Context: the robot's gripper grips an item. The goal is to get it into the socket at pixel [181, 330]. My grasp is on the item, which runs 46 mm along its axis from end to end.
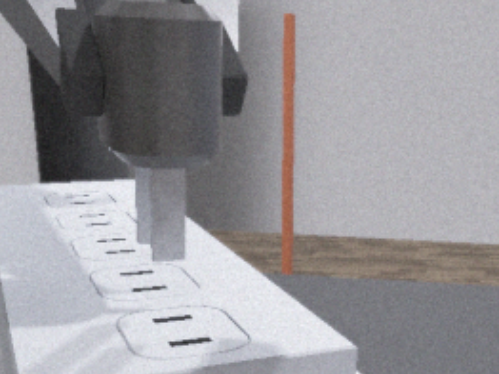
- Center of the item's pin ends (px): (160, 251)
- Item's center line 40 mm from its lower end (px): (156, 38)

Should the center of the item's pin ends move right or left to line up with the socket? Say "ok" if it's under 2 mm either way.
Right

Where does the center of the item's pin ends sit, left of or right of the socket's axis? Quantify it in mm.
Left, 3 mm

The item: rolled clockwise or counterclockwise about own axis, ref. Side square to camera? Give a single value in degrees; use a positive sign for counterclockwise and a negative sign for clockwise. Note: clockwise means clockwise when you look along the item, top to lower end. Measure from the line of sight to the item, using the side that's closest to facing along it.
+13
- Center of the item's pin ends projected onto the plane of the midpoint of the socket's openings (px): (162, 302)
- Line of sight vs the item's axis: 74°
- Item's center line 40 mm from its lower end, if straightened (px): (152, 38)
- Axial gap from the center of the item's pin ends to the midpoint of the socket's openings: 10 mm

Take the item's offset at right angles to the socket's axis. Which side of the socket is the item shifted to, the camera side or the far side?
The far side, 17 mm.

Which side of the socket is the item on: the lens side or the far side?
the far side

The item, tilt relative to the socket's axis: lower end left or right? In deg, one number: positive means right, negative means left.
-1

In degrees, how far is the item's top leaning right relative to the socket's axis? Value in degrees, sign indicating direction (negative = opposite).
+1

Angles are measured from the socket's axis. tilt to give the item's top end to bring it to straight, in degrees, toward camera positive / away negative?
-2°

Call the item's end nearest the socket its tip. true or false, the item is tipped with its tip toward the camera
false
